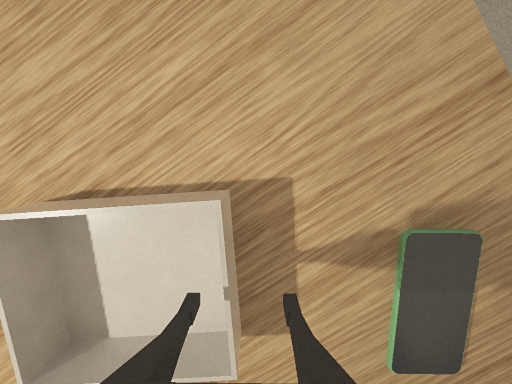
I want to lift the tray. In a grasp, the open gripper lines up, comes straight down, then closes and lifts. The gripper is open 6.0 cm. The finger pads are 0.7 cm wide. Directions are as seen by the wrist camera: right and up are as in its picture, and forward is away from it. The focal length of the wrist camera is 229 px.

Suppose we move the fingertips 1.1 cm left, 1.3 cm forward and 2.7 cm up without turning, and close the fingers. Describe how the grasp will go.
It's held firmly, and lifts cleanly.
